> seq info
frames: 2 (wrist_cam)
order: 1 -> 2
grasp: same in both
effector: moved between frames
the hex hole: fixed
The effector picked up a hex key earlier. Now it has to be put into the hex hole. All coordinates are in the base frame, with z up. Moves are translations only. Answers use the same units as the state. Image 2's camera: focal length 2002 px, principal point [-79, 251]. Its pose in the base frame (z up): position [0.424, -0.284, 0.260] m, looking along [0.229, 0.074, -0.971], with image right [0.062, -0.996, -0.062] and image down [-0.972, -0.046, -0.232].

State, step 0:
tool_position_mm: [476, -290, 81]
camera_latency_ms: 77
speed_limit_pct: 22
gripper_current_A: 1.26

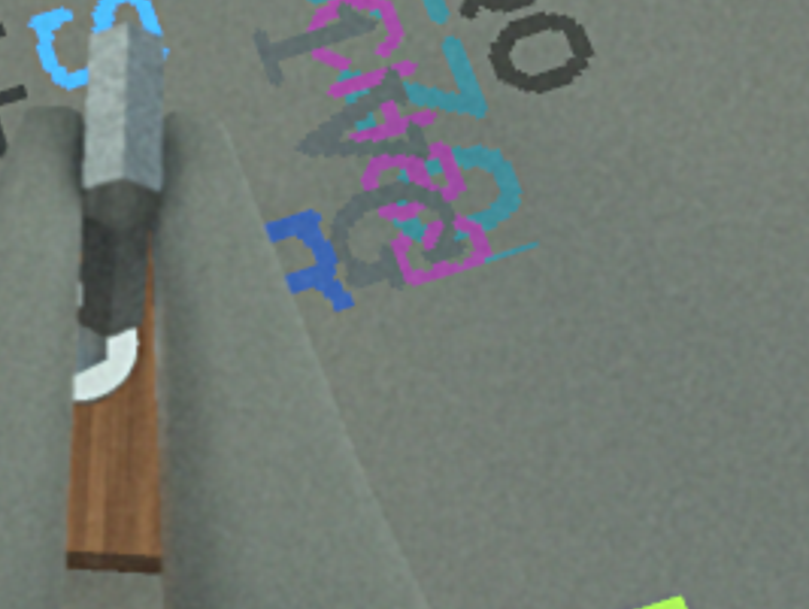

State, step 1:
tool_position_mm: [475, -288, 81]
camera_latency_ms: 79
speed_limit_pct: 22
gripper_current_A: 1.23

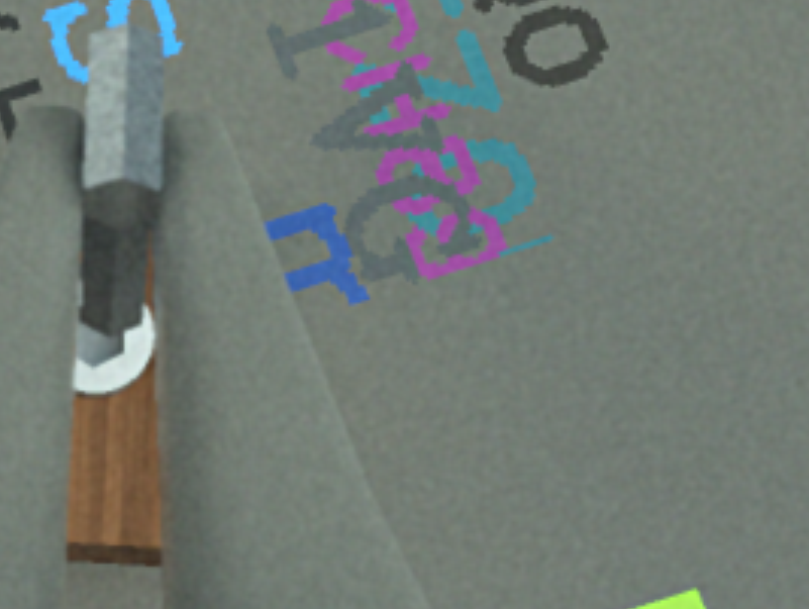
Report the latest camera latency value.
79 ms
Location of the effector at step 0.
[476, -290, 81]
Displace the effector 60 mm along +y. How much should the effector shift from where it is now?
[0, 60, 0]
